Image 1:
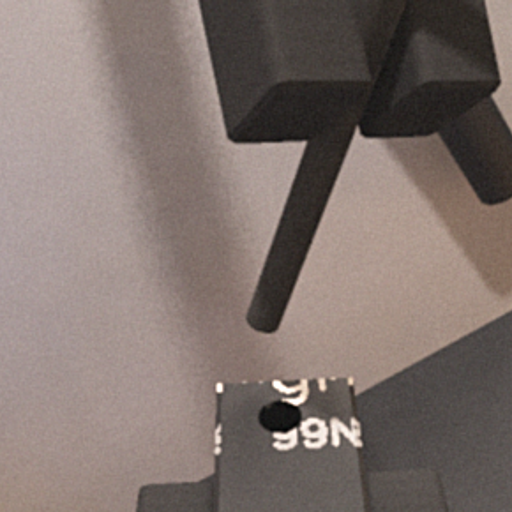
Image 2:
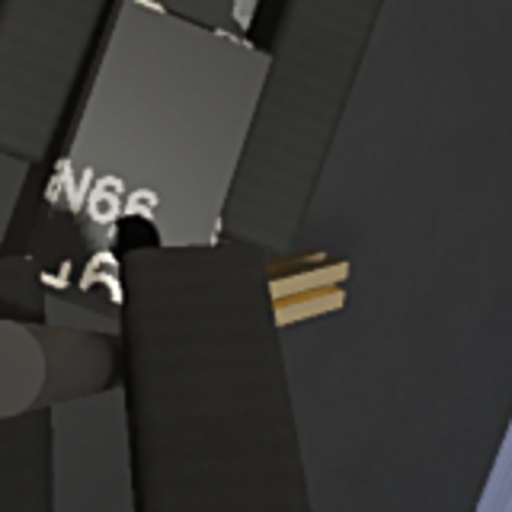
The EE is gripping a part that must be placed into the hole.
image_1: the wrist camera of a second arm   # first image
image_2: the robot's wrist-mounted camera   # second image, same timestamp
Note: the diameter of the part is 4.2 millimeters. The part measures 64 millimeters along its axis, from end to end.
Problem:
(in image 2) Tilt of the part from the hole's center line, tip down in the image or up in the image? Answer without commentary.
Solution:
Down
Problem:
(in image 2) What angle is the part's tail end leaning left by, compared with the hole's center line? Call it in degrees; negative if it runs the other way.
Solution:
19.8
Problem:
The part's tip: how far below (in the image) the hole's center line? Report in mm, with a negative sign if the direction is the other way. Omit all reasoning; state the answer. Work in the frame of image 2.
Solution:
10.4
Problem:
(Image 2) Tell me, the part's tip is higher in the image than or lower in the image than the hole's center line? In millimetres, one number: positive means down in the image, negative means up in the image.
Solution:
10.4
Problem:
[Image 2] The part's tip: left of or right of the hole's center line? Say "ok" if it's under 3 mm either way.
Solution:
ok
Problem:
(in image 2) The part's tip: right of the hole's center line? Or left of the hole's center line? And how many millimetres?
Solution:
2.1 mm left
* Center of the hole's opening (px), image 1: [280, 416]
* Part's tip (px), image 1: [262, 321]
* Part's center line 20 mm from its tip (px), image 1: [317, 174]
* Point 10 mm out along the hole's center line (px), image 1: [276, 355]
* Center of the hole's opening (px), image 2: [134, 241]
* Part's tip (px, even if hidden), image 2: [126, 360]
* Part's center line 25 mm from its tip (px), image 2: [95, 362]
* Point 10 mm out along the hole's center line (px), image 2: [165, 238]
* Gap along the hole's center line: 5.2 mm
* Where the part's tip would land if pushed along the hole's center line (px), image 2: [111, 357]
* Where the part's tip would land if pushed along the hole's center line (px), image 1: [264, 352]
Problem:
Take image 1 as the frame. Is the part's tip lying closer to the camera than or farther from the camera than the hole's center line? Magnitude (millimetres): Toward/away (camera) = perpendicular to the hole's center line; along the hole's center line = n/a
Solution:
10.6 mm farther
